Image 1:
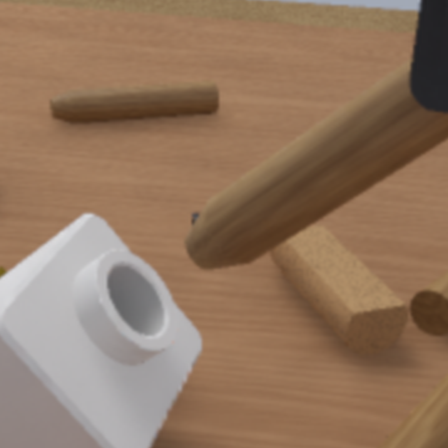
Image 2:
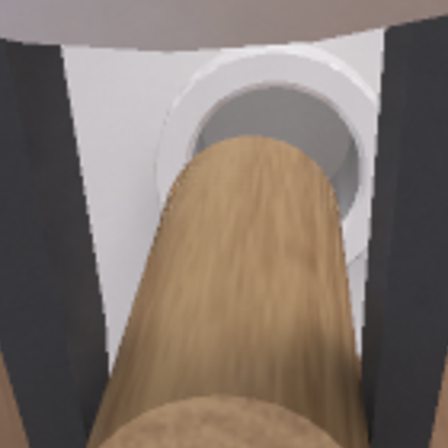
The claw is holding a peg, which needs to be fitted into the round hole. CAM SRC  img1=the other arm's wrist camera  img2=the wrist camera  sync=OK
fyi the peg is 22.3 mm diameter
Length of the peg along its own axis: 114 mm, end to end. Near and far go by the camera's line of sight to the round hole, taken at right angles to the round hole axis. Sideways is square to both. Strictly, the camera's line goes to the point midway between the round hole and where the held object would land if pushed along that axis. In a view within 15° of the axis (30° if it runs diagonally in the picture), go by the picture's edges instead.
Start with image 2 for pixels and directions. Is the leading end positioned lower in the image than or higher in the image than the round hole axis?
Higher
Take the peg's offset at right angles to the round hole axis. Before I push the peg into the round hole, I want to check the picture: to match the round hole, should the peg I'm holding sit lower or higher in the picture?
lower
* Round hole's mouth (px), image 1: (138, 299)
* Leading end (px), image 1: (199, 252)
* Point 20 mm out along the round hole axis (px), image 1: (183, 270)
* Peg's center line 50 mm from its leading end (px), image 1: (332, 163)
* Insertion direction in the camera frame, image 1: [-0.72, 0.44, 0.54]
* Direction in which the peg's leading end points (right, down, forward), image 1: [-0.72, 0.44, 0.54]
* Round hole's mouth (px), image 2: (275, 173)
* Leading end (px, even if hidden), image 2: (253, 201)
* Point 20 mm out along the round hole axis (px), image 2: (274, 201)
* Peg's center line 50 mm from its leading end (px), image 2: (244, 302)
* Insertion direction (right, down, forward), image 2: [0.02, -0.30, 0.95]
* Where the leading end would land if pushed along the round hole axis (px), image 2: (257, 158)
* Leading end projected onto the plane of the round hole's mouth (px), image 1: (131, 297)
